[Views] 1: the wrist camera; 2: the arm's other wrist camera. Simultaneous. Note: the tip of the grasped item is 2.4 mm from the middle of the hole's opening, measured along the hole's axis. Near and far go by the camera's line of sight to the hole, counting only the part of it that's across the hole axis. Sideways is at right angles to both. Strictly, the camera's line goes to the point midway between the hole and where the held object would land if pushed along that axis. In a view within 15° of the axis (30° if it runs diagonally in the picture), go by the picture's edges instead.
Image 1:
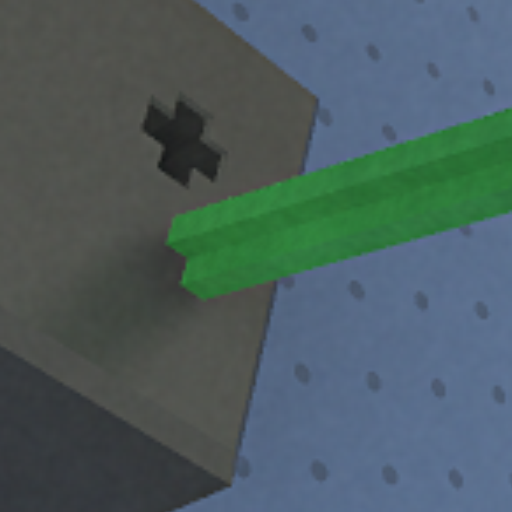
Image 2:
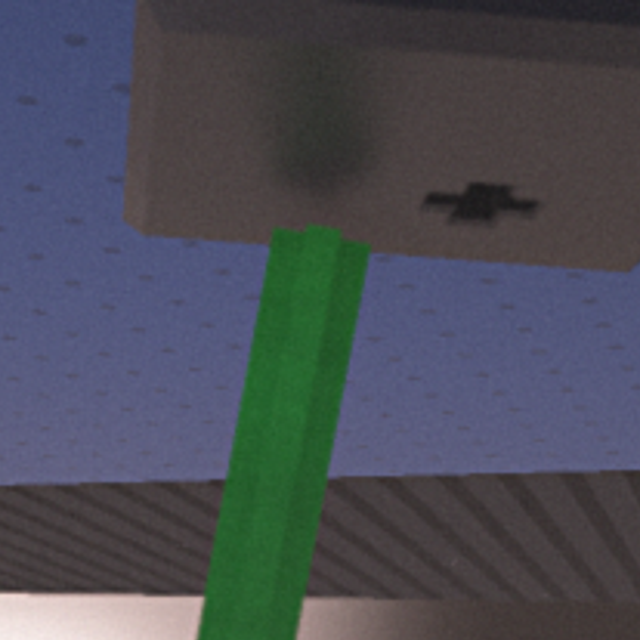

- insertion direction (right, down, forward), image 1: [-0.77, 0.34, 0.54]
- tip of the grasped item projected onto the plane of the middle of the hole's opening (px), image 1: (183, 263)
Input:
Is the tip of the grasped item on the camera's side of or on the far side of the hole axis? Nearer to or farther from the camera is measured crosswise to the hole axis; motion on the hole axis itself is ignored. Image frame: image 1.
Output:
camera's side
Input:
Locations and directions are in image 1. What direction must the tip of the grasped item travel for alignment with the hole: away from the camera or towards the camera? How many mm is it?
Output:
away, 7.9 mm
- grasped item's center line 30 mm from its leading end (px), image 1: (491, 165)
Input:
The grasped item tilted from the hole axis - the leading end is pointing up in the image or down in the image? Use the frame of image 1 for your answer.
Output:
up
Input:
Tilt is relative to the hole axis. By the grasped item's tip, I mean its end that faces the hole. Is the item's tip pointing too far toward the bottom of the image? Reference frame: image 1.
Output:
No
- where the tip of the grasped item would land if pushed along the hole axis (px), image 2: (323, 208)
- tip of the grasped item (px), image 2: (321, 240)
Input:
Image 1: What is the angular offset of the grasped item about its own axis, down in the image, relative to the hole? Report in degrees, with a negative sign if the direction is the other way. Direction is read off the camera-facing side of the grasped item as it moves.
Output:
4
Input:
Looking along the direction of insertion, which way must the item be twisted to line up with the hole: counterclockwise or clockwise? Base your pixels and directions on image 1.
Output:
clockwise
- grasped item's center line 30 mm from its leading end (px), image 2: (246, 634)
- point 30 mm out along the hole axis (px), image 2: (458, 611)
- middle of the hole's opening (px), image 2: (482, 206)
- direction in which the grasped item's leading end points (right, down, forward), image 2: [0.18, -0.98, -0.04]
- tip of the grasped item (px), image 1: (203, 253)
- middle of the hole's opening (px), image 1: (186, 141)
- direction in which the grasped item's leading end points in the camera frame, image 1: [-0.81, 0.20, 0.55]
